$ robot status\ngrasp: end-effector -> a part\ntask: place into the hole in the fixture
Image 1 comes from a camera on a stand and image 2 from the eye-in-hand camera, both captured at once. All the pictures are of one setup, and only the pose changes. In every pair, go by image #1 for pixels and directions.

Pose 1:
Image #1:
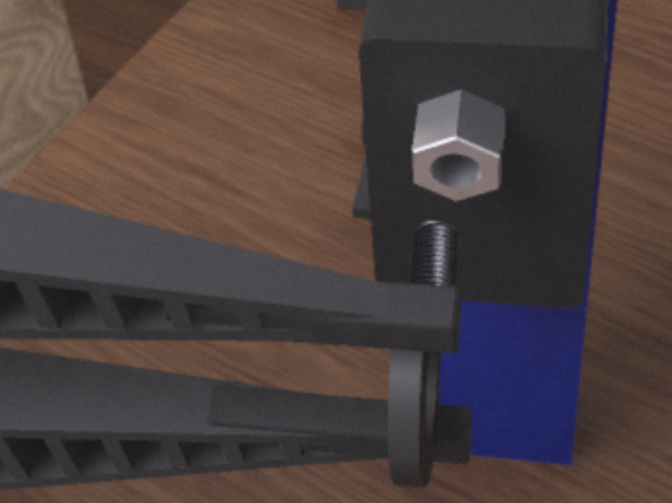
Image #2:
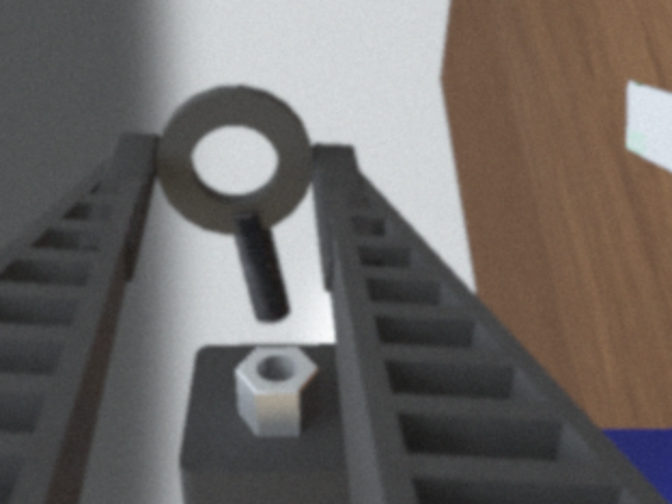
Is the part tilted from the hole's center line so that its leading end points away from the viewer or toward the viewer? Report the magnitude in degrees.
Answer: 10 deg away

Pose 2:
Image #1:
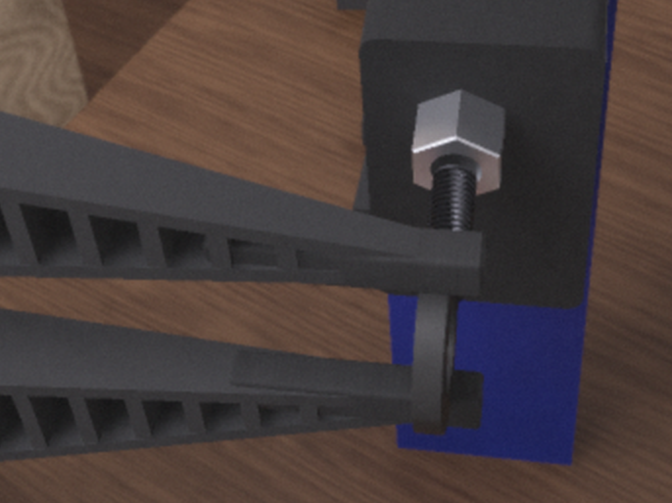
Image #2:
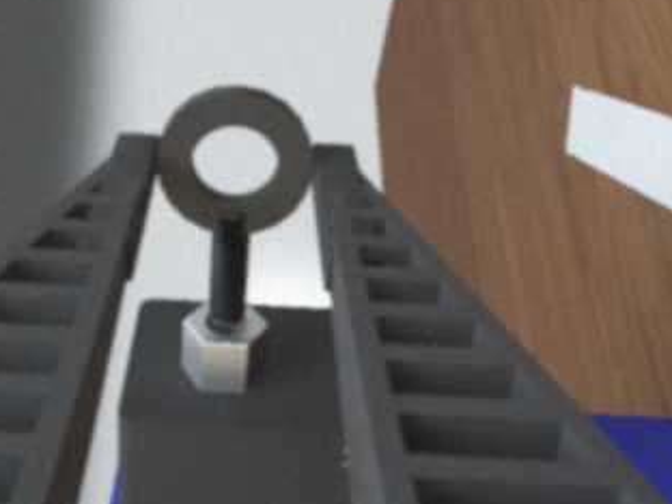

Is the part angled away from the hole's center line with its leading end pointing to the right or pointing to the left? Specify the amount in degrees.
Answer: 0 deg

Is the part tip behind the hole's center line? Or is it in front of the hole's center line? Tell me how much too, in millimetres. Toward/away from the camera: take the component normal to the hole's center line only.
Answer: 0 mm

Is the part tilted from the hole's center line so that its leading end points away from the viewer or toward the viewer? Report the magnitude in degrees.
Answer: 0 deg

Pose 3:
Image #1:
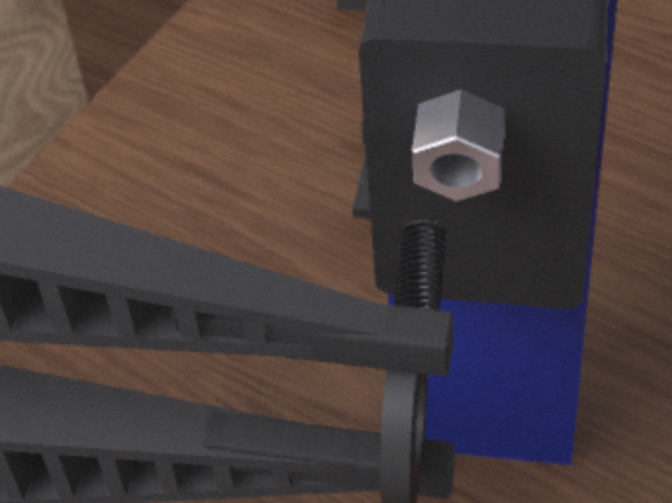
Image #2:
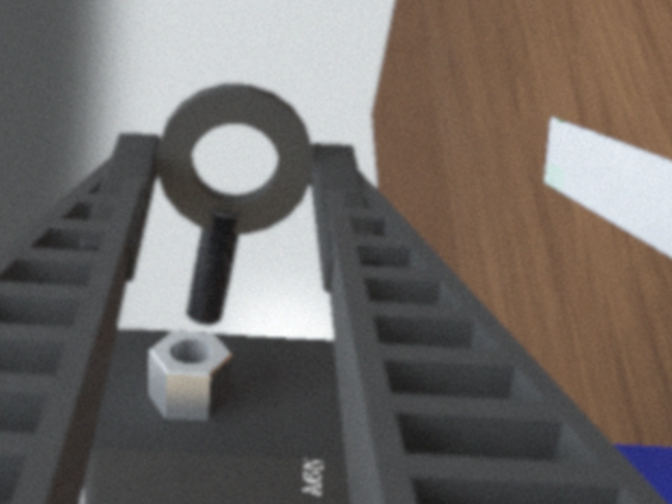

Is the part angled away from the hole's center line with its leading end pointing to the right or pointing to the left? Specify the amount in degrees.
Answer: 1 deg left

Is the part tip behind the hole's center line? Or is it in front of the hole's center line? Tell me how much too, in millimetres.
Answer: 3 mm behind

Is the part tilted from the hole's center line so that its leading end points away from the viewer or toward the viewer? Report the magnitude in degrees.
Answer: 8 deg toward

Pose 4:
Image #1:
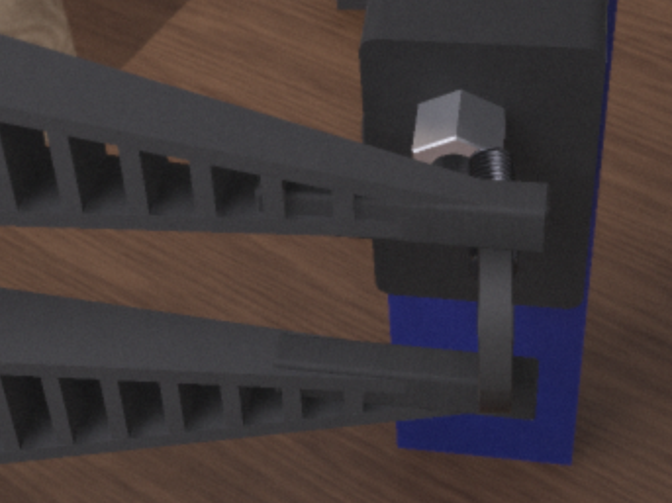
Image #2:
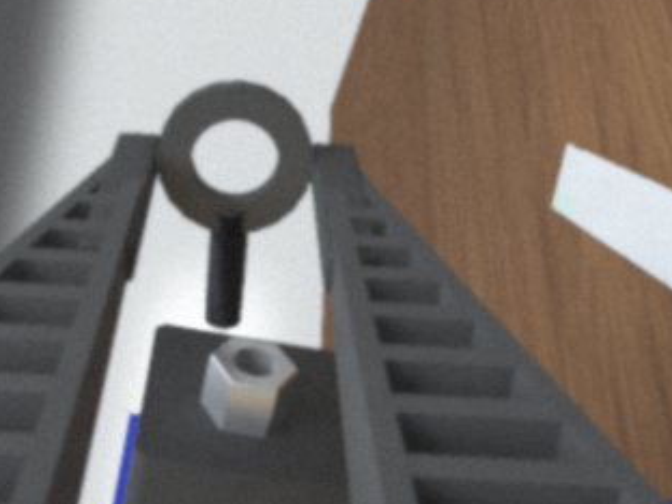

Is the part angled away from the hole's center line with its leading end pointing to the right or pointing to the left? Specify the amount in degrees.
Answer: 4 deg left

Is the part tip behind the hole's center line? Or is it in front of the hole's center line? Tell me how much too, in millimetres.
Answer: 8 mm in front

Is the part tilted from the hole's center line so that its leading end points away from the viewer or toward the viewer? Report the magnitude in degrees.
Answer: 7 deg away

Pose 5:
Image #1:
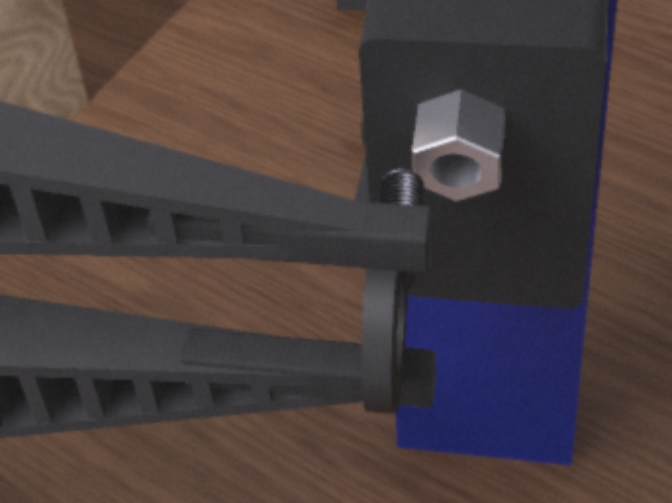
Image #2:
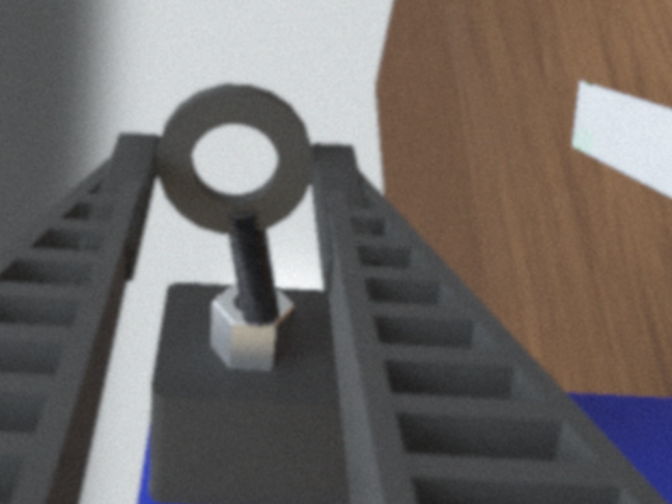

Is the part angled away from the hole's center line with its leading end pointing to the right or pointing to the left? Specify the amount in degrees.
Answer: 1 deg left

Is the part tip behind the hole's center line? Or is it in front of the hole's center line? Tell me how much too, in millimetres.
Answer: 2 mm behind

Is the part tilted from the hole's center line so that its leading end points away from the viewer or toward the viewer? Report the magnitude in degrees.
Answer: 12 deg away

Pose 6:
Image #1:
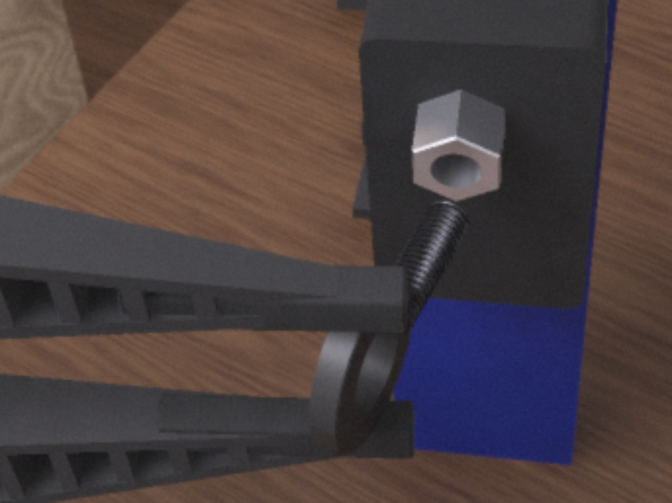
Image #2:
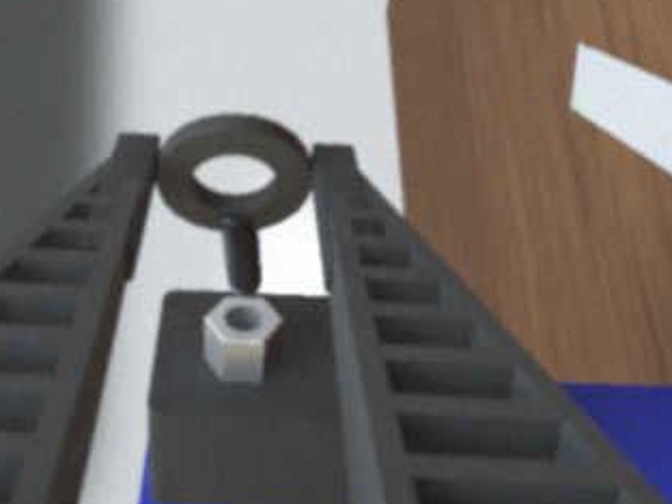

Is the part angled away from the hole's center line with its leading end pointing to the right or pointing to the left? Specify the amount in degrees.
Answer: 18 deg right

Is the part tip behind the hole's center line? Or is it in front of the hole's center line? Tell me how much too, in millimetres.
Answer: 0 mm

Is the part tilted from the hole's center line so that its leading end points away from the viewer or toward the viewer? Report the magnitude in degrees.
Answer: 4 deg away
